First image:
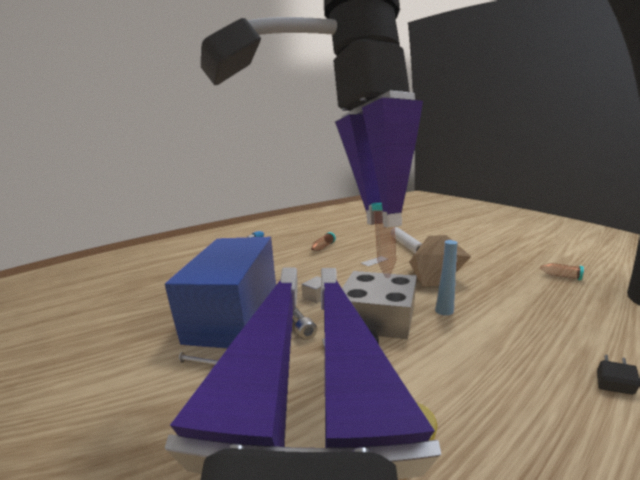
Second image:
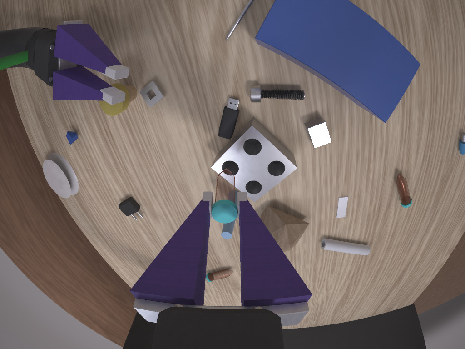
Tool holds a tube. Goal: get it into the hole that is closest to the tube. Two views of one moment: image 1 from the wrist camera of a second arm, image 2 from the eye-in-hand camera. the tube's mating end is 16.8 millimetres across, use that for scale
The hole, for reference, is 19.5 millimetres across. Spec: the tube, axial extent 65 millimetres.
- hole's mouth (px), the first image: x=395, y=296
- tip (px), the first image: x=387, y=277
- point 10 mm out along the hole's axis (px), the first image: x=396, y=287
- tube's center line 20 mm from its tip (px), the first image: x=386, y=255
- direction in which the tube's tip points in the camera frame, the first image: [0.09, 0.98, 0.16]
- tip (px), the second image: x=226, y=170
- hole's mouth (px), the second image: x=230, y=168
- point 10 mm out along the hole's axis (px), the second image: x=228, y=172
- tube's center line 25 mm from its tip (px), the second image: x=225, y=184
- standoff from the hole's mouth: 21.8 mm
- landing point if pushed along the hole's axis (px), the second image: x=229, y=160
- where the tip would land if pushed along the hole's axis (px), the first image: x=386, y=299
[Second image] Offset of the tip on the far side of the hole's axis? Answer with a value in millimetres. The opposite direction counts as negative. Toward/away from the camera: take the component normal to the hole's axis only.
-9.5
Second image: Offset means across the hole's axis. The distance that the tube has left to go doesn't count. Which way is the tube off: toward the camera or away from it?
Toward the camera, 9.5 mm.
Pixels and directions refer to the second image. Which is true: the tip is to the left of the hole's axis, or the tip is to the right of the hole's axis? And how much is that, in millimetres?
3.2 mm left
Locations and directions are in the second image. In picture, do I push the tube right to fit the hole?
Yes
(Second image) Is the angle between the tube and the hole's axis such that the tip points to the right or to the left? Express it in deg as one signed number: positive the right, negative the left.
-8
